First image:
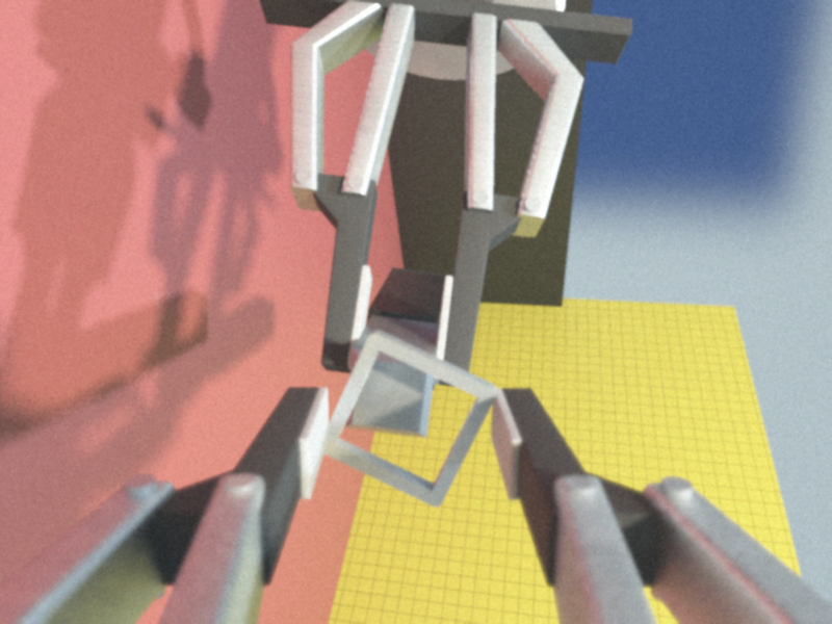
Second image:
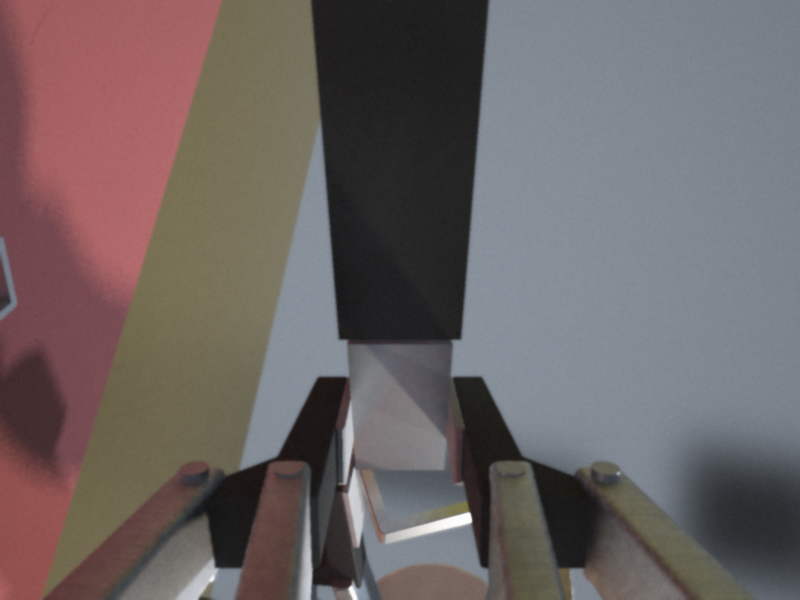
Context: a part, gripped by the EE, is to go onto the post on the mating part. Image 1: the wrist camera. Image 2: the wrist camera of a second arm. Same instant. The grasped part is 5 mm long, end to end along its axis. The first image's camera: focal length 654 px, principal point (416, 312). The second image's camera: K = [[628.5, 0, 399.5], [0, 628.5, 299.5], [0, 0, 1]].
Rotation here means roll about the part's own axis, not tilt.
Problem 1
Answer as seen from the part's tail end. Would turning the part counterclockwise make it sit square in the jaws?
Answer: Yes

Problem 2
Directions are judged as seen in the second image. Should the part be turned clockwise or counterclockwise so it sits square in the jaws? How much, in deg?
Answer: Clockwise, 24 deg

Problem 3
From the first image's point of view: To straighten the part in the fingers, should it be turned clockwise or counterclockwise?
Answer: Counterclockwise

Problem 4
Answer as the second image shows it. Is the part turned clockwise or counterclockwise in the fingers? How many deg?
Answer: Counterclockwise, 24 deg
